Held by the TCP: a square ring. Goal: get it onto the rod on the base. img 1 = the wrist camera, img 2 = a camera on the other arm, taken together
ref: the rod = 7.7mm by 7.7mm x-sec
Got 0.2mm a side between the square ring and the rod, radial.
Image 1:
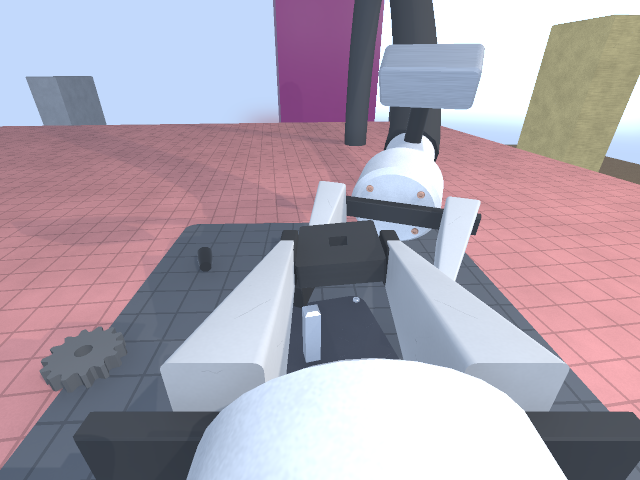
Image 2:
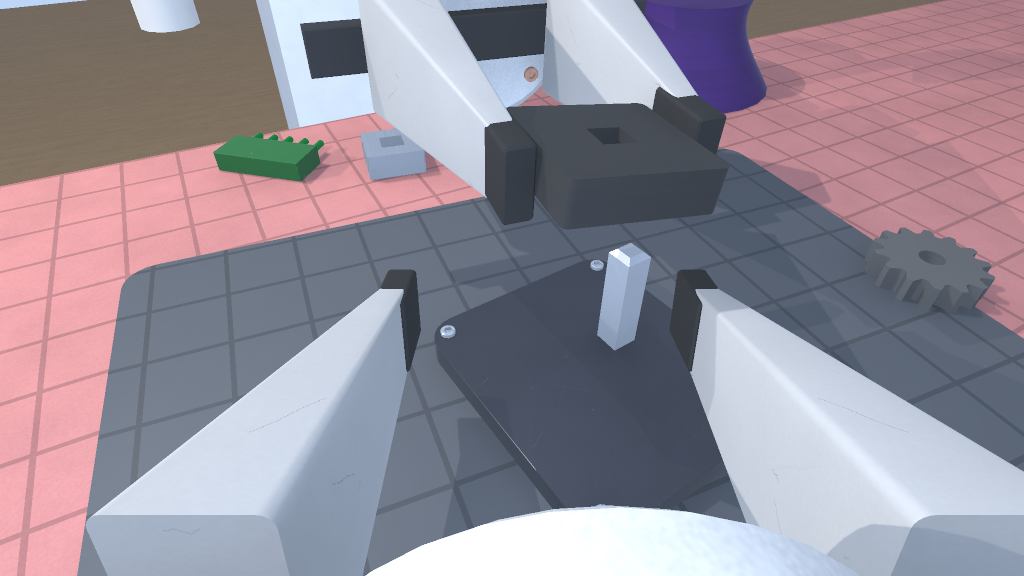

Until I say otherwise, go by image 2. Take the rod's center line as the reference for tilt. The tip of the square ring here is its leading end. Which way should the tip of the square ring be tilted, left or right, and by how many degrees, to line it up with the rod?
Right, 5 degrees

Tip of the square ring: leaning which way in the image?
Left

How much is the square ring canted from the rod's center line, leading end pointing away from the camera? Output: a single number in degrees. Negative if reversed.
-4

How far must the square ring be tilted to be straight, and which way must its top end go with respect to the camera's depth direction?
4 degrees, top end toward the camera

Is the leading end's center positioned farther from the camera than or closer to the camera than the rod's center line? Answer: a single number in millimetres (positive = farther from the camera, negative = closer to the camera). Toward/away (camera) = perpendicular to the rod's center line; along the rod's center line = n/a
-9.9

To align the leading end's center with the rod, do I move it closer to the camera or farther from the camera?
Farther

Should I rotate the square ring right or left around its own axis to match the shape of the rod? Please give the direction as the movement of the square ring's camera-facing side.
Right

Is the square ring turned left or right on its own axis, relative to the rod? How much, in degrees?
14° left
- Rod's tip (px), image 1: [311, 308]
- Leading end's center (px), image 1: [339, 261]
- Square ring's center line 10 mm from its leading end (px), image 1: [338, 242]
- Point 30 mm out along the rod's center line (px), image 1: [310, 254]
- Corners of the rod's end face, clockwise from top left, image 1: [305, 306], [315, 304], [317, 310], [307, 312]
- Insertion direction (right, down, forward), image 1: [-0.01, 0.88, 0.47]
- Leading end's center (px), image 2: [602, 181]
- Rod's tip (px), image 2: [630, 250]
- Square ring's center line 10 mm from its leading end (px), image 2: [611, 138]
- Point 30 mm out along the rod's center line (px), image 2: [649, 143]
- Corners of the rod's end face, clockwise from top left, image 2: [617, 248], [631, 242], [644, 251], [630, 258]
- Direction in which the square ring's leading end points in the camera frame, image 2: [-0.10, 0.80, 0.60]
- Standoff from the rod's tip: 24.6 mm
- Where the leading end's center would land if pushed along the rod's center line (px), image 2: [591, 268]
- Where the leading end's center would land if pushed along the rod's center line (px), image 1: [337, 303]
